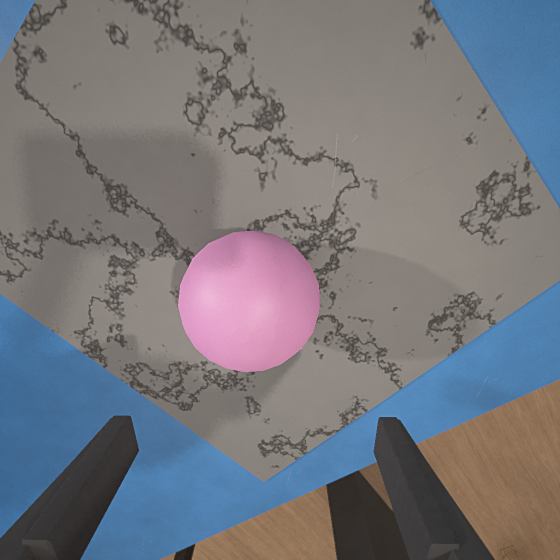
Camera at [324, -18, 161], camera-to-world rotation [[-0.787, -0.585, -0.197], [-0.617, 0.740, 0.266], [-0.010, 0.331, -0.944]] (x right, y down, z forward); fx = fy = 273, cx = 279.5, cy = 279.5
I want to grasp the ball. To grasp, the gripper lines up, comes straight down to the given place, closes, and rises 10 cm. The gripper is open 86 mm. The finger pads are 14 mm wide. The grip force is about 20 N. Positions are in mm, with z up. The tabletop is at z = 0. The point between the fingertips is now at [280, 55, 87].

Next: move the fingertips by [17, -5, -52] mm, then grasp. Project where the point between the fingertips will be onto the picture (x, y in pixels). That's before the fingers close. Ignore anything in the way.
[244, 327]

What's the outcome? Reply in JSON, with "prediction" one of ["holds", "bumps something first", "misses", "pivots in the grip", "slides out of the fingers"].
{"prediction": "holds"}

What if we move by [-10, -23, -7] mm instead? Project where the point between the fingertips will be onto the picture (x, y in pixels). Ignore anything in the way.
[316, 392]

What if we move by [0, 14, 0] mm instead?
[232, 456]

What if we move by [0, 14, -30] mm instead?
[244, 396]

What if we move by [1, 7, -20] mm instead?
[249, 401]

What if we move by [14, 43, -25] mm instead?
[183, 428]

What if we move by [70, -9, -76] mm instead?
[178, 248]

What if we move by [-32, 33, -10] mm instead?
[270, 491]

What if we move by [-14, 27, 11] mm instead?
[238, 524]
